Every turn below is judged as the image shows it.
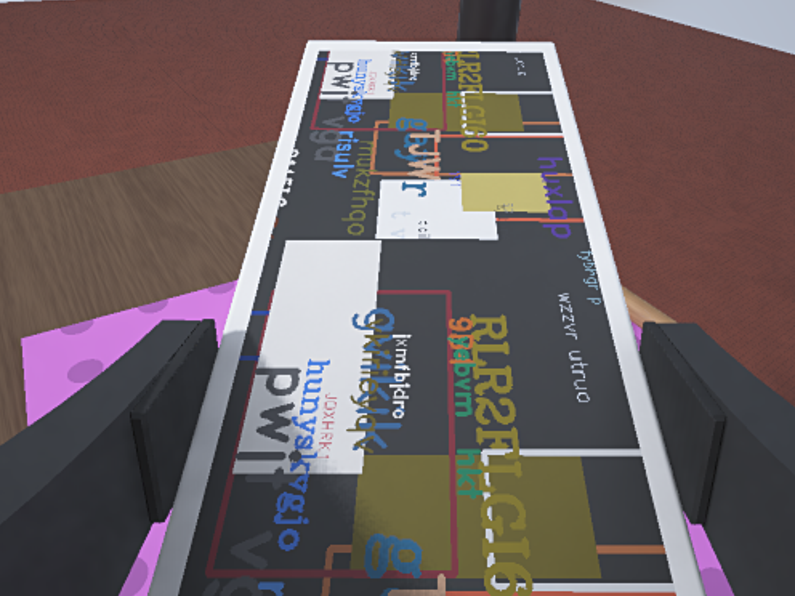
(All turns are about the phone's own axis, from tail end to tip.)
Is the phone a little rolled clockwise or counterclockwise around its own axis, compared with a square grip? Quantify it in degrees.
0°

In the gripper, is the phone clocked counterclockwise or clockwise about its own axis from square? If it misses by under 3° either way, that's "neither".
neither
